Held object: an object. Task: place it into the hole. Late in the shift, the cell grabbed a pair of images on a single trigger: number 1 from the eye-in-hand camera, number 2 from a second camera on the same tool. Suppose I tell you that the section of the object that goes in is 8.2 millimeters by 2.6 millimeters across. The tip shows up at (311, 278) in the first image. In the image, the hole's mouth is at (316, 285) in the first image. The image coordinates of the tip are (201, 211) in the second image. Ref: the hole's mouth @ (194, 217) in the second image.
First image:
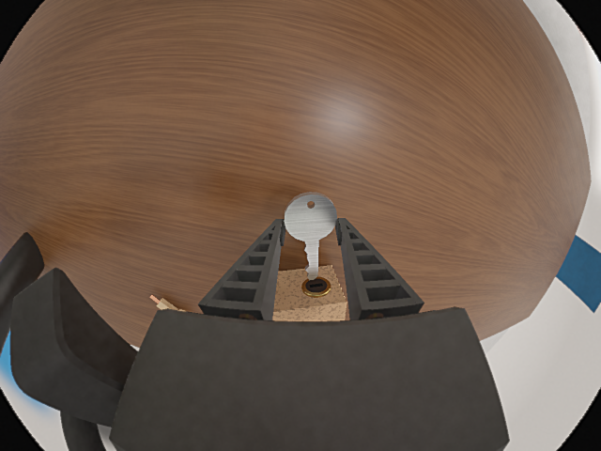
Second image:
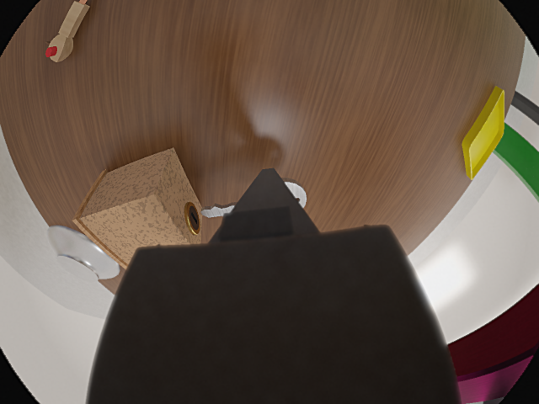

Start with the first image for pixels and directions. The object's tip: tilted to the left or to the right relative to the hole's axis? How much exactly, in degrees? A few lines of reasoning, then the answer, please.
Tip at (311, 278)
50 mm back along its center line: (310, 207)
If it were straight, that would be at (308, 203)
The difference has a component of 2.1 px to the right
At about 1.96 px/mm, that's 2.1 / 1.96 = 1.1 mm
Its rear end leans asin(1.1 / 50) = 1° that way, so its tip points to the left
Final answer: Left, 1°
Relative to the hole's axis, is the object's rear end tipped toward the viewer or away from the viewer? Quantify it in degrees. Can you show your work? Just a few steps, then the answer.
If it were straight, the object would be seen about 50° from end-on
It's seen about 45° from end-on
Its rear end leans 50 - 45 = 5° toward the viewer, so its tip points away from the viewer
Final answer: Toward, 5°
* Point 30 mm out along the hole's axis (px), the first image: (315, 246)
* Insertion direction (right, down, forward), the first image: [0.06, 0.90, 0.43]
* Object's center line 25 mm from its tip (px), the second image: (245, 205)
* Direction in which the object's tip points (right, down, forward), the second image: [-0.99, 0.14, 0.01]
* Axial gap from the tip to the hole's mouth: 6.0 mm
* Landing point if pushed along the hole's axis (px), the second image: (192, 213)
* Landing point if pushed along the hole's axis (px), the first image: (311, 285)
